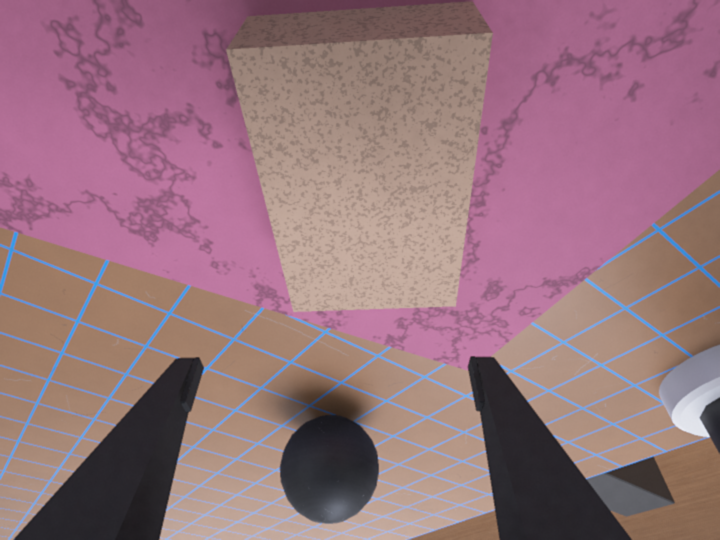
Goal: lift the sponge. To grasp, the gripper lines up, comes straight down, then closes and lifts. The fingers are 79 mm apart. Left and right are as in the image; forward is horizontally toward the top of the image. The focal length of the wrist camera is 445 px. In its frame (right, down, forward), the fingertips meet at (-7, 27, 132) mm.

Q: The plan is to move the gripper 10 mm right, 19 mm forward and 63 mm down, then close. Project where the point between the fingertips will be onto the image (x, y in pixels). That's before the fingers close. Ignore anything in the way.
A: (367, 188)

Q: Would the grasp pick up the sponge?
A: Yes

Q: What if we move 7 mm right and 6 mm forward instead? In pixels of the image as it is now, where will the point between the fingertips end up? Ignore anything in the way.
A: (357, 349)

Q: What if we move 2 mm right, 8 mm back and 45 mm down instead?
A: (345, 272)

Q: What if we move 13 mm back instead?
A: (336, 385)

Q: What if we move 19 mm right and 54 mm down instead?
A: (390, 241)
